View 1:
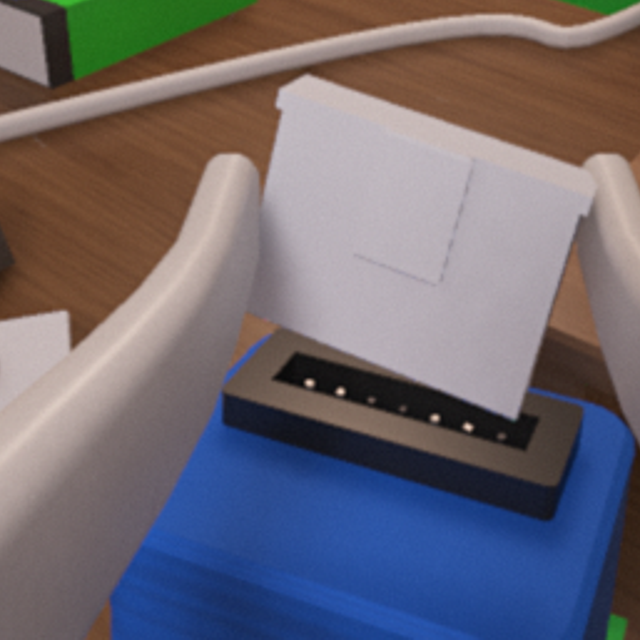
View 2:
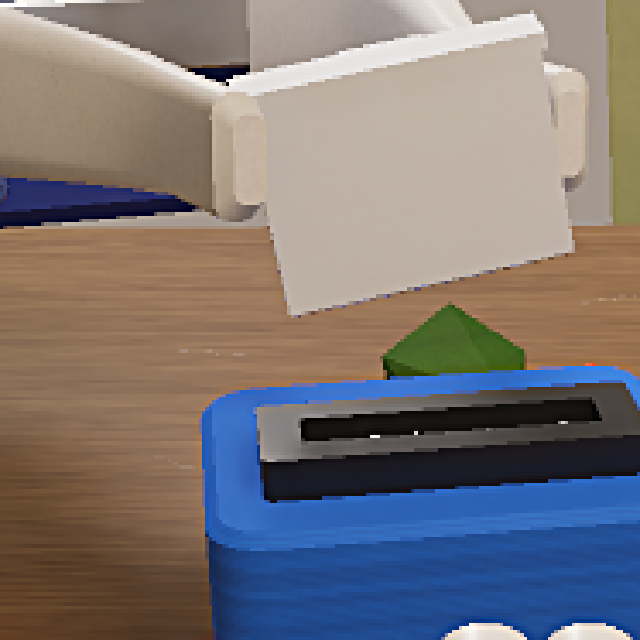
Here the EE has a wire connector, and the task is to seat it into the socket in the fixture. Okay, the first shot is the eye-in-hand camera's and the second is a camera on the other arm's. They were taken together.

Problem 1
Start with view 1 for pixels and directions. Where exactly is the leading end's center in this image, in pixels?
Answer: [381, 350]
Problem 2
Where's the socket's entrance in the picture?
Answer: [403, 398]
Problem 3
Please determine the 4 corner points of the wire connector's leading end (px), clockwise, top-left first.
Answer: [237, 310], [262, 286], [527, 390], [514, 421]
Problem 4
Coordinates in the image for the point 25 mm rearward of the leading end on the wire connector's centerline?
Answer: [437, 142]
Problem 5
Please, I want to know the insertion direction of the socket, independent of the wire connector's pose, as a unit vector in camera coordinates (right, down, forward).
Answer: [-0.07, 0.95, 0.29]
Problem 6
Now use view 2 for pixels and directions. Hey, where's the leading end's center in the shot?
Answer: [429, 274]
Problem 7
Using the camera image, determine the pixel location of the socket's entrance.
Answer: [450, 419]
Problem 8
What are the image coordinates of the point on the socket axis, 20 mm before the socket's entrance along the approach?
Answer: [444, 245]
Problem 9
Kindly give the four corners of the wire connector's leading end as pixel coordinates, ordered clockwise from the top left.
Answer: [285, 295], [562, 232], [574, 253], [291, 319]
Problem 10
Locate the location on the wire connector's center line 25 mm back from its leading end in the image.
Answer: [387, 65]
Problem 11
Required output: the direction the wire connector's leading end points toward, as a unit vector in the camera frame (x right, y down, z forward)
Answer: [0.16, 0.88, 0.46]
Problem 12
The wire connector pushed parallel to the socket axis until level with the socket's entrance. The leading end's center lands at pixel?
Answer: [433, 385]
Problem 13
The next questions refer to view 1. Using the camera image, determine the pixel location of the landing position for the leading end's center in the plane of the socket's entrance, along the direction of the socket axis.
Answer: [375, 452]
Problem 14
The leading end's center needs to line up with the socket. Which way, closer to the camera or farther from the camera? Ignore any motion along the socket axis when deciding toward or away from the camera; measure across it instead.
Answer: farther
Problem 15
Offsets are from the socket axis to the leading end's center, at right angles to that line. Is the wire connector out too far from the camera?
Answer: No
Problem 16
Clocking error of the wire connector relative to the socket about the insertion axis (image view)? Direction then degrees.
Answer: CCW 2 deg
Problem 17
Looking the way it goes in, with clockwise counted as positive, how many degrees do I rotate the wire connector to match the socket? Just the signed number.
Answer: +2
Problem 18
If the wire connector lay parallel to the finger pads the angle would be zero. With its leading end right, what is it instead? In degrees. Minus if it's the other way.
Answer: -14
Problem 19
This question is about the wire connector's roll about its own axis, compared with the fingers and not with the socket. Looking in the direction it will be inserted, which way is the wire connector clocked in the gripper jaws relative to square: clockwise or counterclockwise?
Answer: Clockwise
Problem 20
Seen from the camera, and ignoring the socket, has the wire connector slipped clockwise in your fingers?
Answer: Yes
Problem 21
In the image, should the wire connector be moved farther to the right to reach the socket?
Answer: Yes
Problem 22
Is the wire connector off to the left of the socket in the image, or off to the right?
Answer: It's off to the left.
